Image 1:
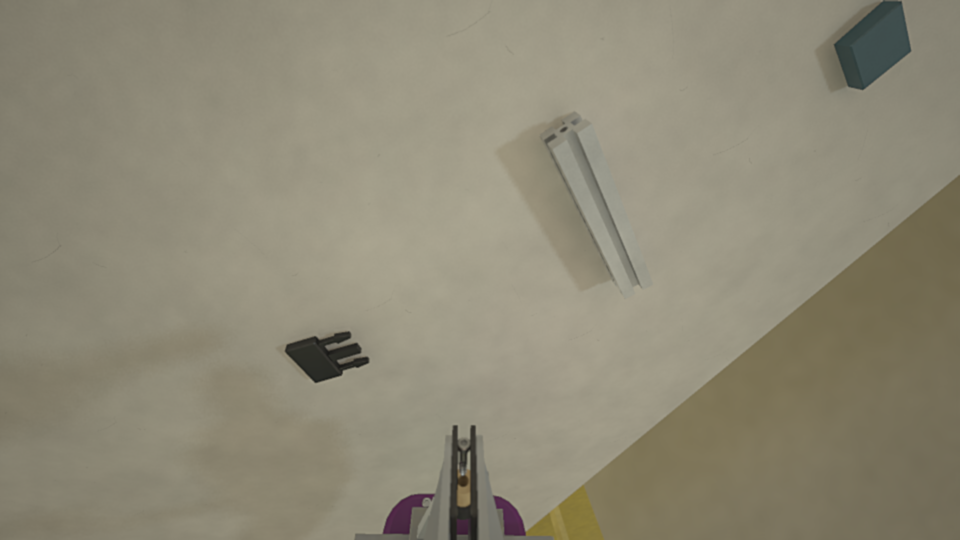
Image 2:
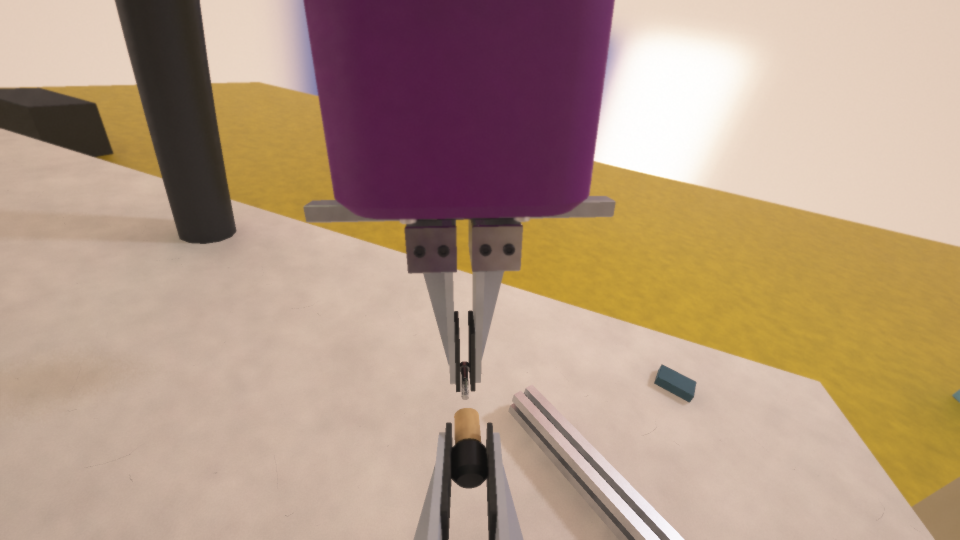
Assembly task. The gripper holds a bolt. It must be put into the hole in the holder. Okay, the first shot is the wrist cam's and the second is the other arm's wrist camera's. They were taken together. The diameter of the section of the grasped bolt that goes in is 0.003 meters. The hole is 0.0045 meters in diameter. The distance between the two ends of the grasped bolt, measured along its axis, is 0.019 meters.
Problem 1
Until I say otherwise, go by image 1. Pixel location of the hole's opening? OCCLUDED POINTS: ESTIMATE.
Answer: (463, 480)
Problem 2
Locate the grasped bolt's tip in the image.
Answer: (462, 471)
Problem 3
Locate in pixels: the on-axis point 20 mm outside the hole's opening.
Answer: (463, 456)
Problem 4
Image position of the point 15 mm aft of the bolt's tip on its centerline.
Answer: (463, 449)
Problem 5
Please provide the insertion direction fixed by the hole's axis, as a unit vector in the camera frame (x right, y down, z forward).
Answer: [-0.01, 0.79, 0.61]
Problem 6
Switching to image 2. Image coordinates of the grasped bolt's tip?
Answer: (465, 397)
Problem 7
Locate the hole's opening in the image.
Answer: (466, 415)
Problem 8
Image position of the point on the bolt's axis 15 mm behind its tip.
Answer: (464, 370)
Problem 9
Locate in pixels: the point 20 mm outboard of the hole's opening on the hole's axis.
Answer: (464, 375)
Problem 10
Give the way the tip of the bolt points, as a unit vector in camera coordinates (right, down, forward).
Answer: [0.04, 0.45, -0.89]
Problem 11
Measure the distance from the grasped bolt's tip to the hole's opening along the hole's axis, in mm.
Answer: 8 mm
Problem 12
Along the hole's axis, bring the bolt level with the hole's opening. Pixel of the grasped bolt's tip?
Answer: (466, 415)
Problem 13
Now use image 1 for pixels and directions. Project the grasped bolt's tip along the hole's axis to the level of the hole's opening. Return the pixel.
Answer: (462, 480)
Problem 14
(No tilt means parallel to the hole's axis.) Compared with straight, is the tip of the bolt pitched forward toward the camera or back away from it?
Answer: The tip is pitched forward toward the camera.
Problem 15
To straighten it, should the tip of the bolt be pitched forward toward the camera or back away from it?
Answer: The tip should be pitched back away from the camera.
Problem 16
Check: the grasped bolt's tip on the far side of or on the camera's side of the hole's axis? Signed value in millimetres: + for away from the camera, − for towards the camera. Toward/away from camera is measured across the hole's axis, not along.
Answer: 0
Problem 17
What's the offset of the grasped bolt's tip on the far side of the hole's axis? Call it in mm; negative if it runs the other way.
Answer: 0
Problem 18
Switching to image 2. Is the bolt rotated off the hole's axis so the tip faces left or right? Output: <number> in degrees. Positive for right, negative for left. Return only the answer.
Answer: -1
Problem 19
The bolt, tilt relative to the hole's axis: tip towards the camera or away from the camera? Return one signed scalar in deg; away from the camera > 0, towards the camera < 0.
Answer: -4
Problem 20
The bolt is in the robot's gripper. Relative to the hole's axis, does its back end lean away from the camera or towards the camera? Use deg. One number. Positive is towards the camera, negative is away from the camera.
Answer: -4
